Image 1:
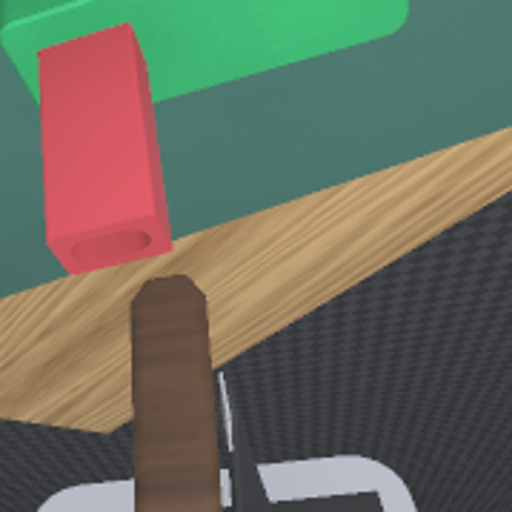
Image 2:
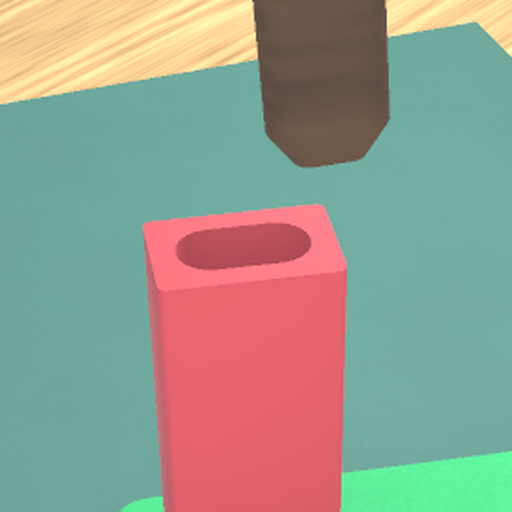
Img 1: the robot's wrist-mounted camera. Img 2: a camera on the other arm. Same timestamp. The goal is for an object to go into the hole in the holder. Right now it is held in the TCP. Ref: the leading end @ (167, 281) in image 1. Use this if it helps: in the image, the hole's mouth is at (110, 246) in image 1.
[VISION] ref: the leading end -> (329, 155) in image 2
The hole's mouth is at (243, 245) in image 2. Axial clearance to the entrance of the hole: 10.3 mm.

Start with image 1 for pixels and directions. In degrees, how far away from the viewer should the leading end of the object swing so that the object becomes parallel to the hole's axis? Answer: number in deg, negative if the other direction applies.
1
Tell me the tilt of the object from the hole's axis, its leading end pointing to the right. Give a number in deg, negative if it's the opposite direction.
4
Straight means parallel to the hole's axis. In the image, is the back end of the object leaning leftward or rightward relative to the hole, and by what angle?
Leftward, 4°
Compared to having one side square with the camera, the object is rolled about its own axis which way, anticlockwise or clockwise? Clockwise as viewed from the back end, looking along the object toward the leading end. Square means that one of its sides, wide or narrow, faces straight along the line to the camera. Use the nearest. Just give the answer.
Anticlockwise
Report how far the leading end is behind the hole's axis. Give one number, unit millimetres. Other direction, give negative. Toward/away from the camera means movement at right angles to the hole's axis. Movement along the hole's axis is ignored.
-2
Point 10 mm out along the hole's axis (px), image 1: (115, 292)
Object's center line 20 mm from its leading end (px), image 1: (172, 386)
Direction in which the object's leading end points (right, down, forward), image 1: [0.00, -0.87, 0.49]
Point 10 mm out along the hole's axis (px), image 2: (241, 167)
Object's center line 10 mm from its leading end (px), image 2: (324, 72)
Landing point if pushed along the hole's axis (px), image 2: (328, 236)
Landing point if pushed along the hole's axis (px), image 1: (160, 233)
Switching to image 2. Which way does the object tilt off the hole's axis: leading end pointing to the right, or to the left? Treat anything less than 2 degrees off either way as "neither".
Right
